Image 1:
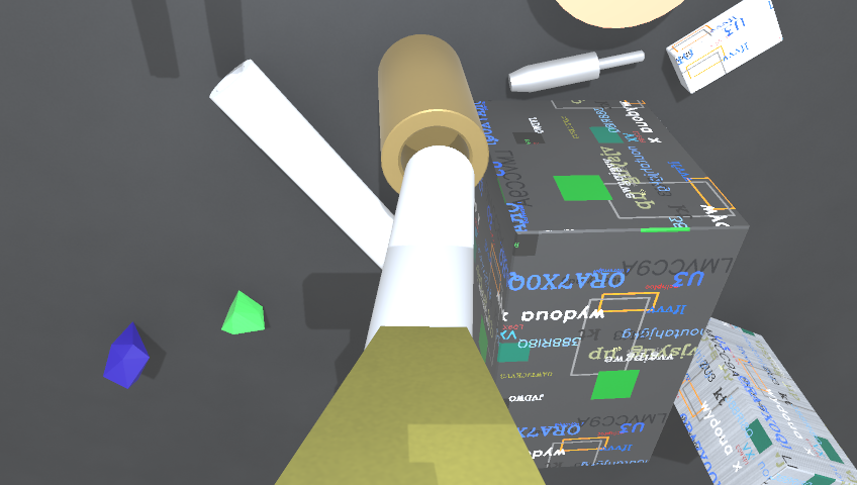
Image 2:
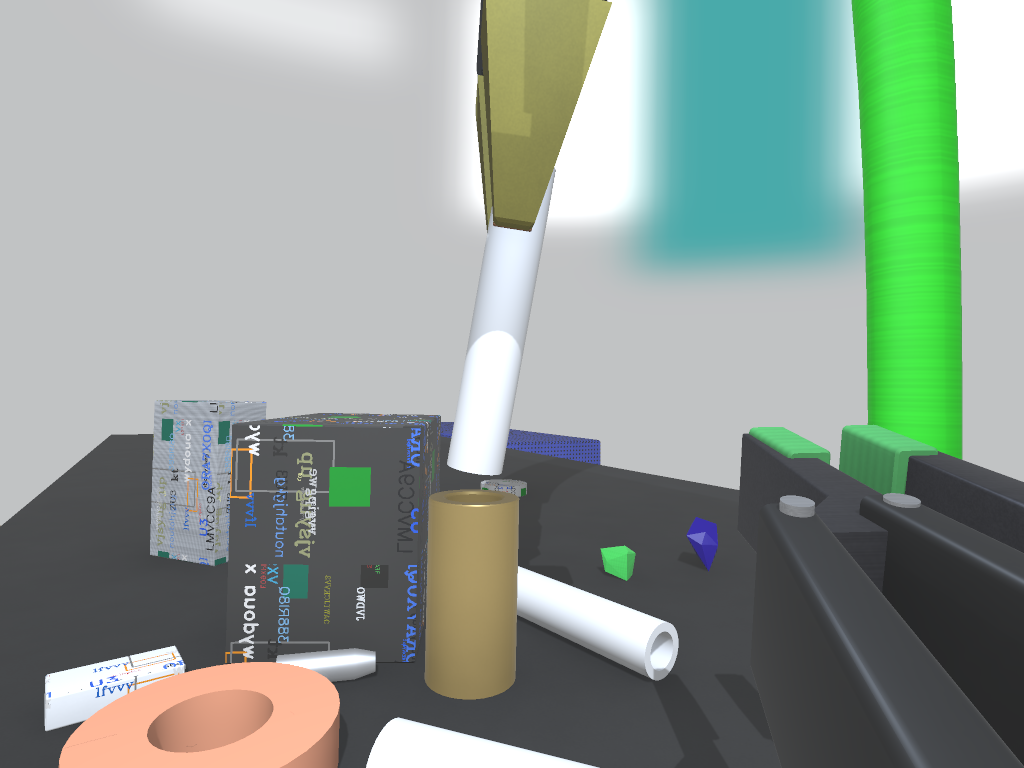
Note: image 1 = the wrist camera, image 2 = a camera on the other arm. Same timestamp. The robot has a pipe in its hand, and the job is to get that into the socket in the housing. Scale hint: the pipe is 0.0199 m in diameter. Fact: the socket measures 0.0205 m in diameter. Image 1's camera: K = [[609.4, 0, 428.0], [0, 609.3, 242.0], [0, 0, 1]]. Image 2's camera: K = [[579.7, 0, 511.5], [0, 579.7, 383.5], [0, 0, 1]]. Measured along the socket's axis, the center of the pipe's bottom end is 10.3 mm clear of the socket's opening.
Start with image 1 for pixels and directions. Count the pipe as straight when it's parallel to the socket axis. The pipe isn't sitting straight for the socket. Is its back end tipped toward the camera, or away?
Toward
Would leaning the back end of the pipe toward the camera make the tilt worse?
Yes
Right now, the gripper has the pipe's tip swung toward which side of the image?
Right
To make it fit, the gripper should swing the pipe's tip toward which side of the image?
Left
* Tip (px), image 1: [439, 178]
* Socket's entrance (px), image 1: [435, 160]
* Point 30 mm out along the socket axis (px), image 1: [446, 217]
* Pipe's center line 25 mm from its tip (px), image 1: [433, 223]
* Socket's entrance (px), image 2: [474, 496]
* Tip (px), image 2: [474, 467]
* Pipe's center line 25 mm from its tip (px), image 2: [486, 399]
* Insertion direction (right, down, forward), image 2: [-0.02, 1.00, -0.02]
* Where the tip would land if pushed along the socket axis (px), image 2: [473, 496]
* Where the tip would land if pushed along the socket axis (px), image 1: [436, 160]
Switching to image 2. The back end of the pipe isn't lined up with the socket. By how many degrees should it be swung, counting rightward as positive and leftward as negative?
-9°
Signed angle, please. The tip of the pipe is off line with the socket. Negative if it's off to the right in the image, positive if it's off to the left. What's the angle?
9°
